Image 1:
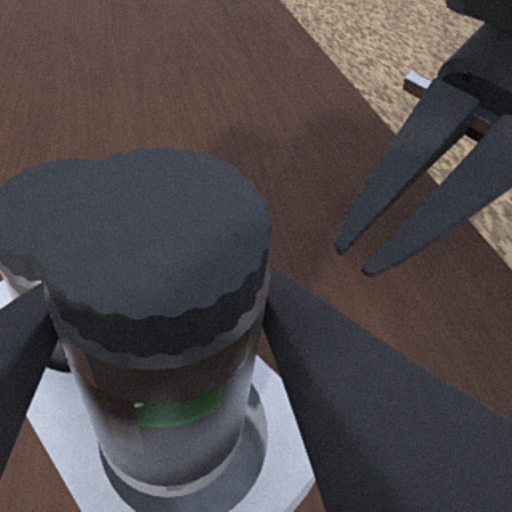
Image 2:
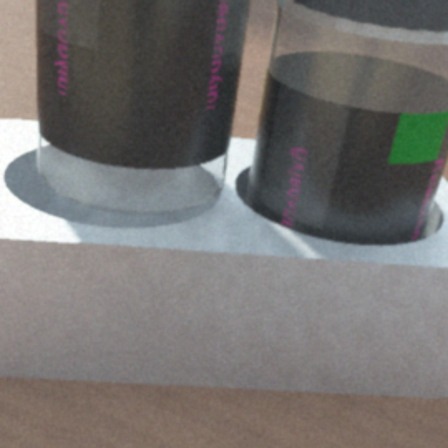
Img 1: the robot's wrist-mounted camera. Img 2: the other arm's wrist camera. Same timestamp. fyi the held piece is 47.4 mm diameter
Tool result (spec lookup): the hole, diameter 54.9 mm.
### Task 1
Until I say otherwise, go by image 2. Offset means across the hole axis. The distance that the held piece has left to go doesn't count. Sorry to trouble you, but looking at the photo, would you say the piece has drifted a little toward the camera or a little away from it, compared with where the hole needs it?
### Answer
away
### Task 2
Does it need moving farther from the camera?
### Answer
No.
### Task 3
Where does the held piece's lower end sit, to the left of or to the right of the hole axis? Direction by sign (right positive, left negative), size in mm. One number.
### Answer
4.7
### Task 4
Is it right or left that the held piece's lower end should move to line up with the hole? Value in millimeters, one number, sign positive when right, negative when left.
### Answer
-4.7
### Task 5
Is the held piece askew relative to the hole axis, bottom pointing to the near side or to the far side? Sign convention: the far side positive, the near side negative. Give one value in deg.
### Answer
0
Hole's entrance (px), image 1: [182, 423]
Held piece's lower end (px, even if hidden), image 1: [170, 414]
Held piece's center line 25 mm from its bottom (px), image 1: [167, 379]
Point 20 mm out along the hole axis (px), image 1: [181, 396]
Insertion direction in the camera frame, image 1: [0.01, 0.74, 0.67]
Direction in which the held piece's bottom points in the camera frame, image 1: [0.01, 0.74, 0.67]
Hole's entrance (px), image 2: [113, 179]
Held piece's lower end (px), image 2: [132, 178]
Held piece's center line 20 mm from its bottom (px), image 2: [137, 98]
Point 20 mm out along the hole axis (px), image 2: [117, 99]
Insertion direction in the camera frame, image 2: [-0.10, 0.79, 0.61]
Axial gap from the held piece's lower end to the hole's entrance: 0.1 mm
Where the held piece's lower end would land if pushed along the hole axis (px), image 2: [132, 179]
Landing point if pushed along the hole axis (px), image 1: [170, 414]
